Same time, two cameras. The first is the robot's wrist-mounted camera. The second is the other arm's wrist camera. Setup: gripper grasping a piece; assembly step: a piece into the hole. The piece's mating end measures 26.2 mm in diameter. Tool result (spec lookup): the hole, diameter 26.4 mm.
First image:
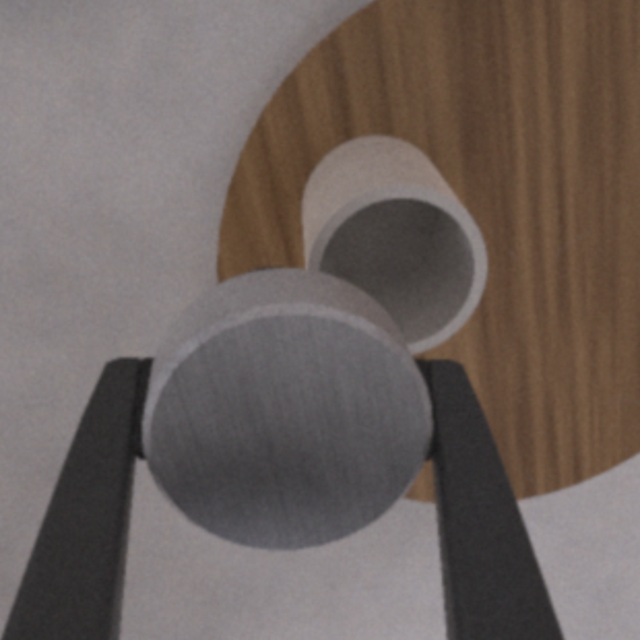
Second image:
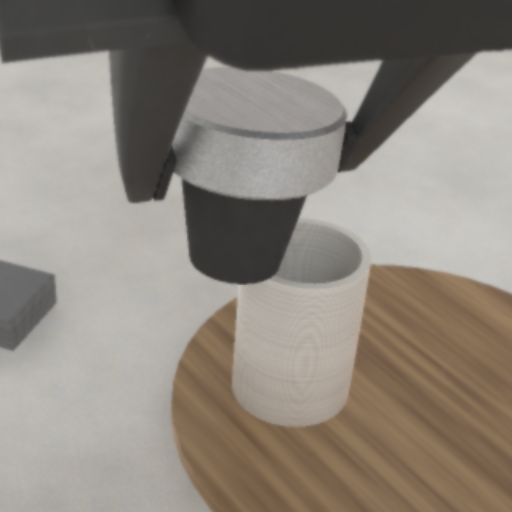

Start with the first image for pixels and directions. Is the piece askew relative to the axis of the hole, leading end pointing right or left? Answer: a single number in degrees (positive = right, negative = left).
-4.0
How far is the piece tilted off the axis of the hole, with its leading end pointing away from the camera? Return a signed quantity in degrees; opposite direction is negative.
-0.7
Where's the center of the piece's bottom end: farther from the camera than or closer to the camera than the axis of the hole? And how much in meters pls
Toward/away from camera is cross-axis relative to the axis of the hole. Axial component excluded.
0.003 m farther
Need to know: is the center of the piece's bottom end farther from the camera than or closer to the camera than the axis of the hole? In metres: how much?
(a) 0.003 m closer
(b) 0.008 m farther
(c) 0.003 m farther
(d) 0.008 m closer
c
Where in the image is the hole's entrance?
(396, 275)
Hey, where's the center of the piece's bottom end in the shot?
(272, 323)
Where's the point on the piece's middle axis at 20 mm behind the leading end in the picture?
(280, 378)
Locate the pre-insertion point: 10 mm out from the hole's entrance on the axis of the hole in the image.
(404, 297)
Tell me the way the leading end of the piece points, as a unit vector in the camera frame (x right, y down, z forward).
[-0.07, -0.50, 0.86]
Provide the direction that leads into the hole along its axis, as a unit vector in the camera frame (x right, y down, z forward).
[0.00, -0.50, 0.87]
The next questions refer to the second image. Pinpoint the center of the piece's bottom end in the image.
(234, 259)
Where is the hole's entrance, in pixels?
(306, 251)
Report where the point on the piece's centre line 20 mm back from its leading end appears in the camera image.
(245, 176)
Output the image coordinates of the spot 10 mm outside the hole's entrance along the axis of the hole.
(310, 214)
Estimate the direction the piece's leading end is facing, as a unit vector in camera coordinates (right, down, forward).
[-0.07, 0.87, 0.49]
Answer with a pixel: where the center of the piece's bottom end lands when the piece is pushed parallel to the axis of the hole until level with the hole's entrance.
(233, 281)
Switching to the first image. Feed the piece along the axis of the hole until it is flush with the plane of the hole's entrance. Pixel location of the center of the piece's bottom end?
(273, 309)
